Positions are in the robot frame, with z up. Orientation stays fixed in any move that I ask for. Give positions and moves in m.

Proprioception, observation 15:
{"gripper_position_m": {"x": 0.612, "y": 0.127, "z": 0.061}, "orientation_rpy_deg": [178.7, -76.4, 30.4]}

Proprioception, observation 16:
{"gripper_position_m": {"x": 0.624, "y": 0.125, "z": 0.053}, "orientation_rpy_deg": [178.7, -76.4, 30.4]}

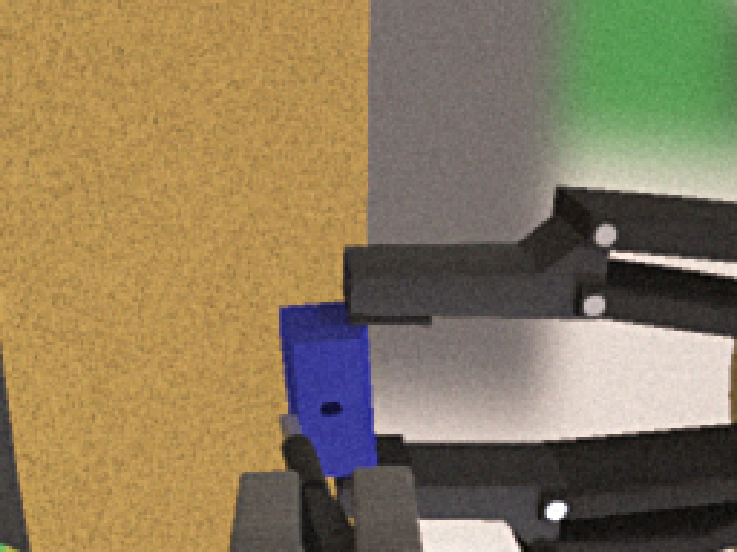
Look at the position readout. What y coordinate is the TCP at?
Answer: 0.125
